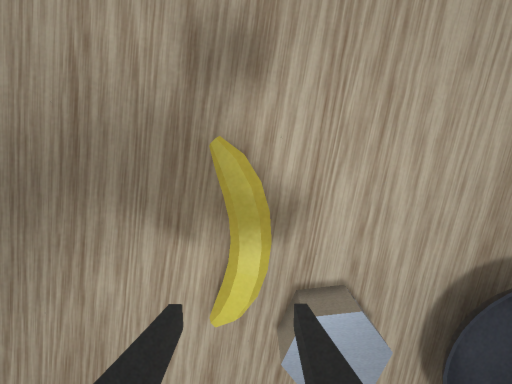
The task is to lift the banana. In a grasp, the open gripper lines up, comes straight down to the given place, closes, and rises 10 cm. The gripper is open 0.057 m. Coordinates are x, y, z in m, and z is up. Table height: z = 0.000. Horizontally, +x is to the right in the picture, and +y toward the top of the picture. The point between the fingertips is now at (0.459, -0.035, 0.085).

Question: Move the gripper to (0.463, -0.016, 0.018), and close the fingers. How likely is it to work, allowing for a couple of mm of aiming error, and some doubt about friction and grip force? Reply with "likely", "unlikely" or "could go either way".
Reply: could go either way
